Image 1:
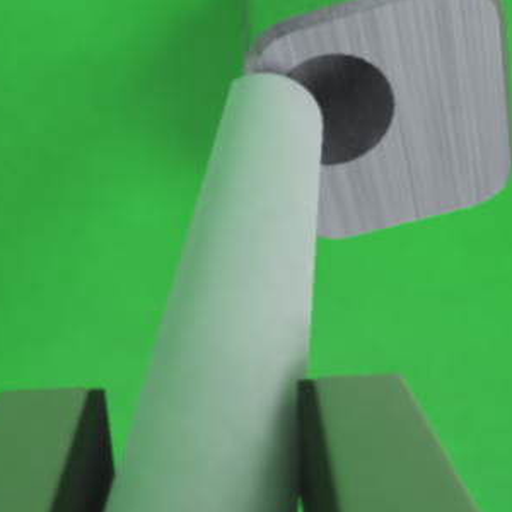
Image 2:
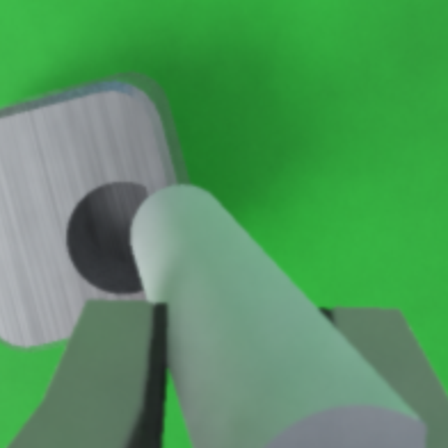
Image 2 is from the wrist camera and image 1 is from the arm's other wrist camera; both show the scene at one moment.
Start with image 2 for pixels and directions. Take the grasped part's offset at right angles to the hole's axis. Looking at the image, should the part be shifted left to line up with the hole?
Yes
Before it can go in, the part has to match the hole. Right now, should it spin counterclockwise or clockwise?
counterclockwise
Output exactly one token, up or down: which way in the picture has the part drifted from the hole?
up
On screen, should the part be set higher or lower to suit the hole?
lower
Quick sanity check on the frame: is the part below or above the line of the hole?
Above
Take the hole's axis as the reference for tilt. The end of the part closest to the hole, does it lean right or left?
It leans left.
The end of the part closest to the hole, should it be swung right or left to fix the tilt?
It should be swung right.
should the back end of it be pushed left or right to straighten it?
left
